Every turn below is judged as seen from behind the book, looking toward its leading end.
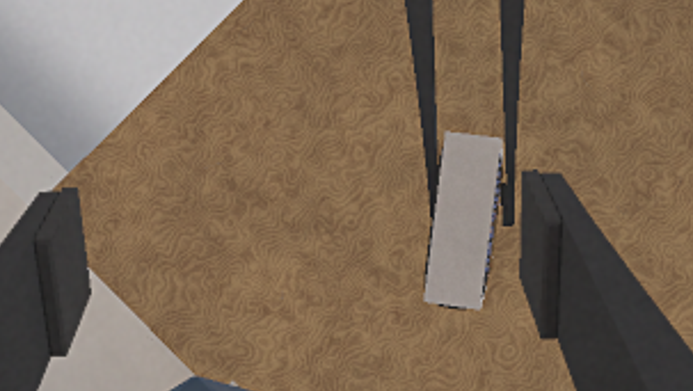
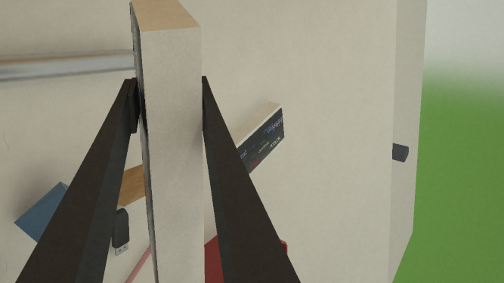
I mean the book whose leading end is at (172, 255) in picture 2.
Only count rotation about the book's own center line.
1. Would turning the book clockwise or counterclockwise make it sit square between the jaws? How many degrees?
9° clockwise
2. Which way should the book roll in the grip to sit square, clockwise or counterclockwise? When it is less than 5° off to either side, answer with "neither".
Clockwise
